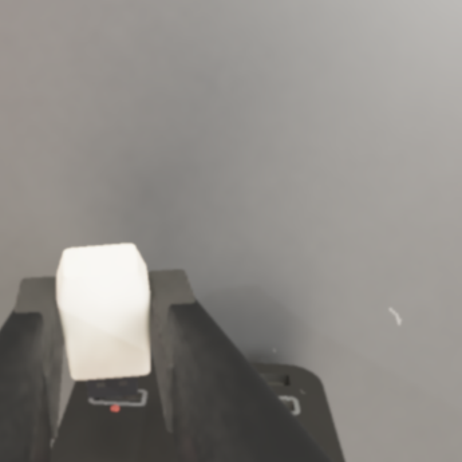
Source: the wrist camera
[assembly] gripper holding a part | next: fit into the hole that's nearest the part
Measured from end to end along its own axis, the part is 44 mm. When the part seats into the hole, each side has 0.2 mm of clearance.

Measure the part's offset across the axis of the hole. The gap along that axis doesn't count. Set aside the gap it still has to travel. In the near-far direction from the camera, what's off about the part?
It's too near the camera.
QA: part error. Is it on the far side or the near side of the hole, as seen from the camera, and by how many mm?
Near side, 5.5 mm
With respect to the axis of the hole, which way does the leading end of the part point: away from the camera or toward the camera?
Away
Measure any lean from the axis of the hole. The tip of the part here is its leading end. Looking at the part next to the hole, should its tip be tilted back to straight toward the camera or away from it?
Its tip should be tilted back toward the camera.
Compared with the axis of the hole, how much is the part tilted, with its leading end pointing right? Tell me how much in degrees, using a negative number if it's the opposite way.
+1
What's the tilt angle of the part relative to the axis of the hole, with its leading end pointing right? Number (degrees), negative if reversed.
+1
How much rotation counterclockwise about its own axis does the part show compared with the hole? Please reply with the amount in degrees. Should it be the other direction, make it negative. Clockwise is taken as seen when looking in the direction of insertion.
+11
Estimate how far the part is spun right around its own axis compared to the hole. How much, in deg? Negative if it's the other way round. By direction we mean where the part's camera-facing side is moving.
+11
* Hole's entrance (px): (118, 396)
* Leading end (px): (112, 389)
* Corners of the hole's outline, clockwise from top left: (95, 389), (143, 392), (141, 403), (92, 400)
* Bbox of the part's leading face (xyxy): [88, 380, 138, 399]
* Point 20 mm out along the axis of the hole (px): (114, 328)
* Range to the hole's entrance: 15.3 cm
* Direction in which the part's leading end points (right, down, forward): [0.06, 0.66, 0.75]
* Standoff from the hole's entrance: 6.0 mm
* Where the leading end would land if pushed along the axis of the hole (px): (114, 409)
